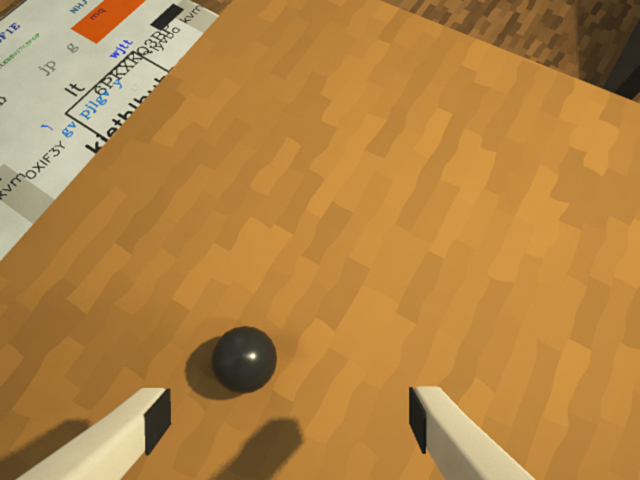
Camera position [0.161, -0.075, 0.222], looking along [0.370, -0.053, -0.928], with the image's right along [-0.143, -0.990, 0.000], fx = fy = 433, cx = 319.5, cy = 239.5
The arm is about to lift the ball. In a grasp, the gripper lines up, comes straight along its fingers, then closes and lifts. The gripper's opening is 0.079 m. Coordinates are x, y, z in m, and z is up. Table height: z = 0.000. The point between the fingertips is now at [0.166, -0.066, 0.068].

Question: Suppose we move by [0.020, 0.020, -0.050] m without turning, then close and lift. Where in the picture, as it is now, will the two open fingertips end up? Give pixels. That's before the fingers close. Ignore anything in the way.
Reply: [160, 367] and [334, 366]

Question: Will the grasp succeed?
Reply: Yes

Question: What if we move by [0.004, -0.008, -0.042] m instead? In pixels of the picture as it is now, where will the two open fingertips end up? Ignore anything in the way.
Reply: [221, 394] and [406, 393]

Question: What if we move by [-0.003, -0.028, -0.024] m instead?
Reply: [265, 404] and [470, 403]

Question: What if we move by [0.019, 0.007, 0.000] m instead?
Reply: [151, 350] and [378, 349]

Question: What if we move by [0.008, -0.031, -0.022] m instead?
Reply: [269, 373] and [472, 372]

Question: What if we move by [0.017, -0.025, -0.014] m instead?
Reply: [248, 348] and [455, 347]

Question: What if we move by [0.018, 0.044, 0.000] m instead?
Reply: [39, 371] and [270, 370]
